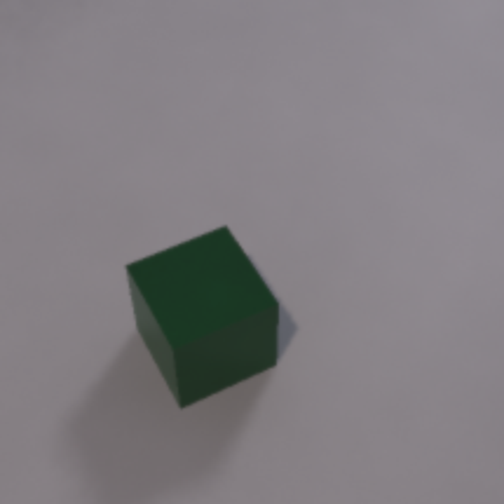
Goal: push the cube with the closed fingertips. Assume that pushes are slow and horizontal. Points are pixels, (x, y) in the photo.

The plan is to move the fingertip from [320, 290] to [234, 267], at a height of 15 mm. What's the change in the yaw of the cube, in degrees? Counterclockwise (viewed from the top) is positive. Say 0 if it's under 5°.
23
